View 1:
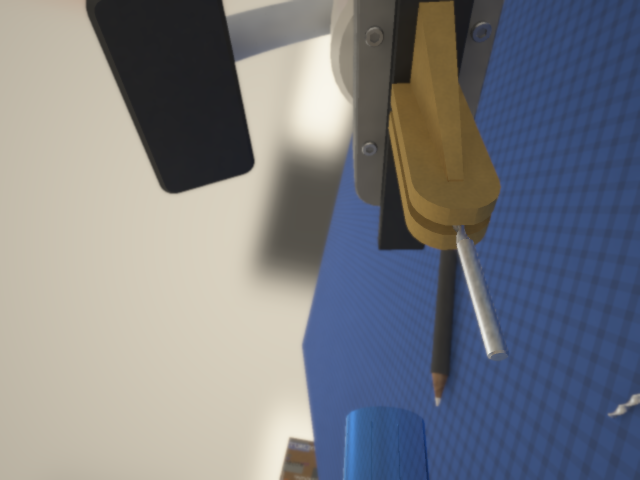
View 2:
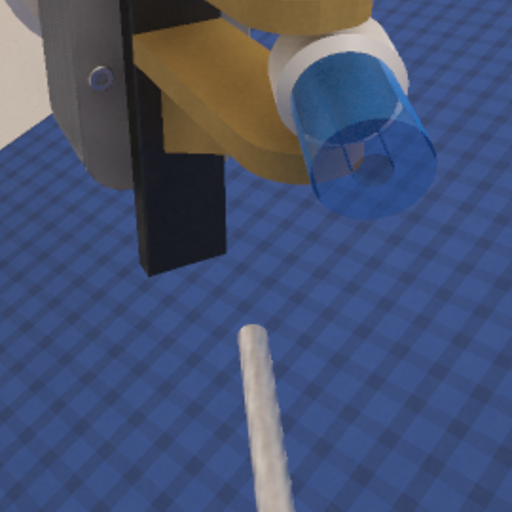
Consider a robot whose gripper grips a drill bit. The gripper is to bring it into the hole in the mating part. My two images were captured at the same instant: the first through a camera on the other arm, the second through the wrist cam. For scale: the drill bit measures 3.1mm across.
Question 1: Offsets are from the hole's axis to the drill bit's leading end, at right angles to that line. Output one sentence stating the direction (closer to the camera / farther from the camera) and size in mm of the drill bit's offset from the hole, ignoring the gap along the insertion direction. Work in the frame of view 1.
The drill bit is 8.6 mm closer to the camera.
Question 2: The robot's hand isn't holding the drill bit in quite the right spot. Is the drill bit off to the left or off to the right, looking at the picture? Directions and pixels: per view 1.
It's off to the right.
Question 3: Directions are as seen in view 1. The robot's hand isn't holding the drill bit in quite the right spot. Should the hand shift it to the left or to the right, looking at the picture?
It should shift it to the left.
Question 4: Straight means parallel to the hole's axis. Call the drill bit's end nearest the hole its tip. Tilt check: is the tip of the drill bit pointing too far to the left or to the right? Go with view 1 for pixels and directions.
right
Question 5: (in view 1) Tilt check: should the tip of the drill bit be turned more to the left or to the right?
left
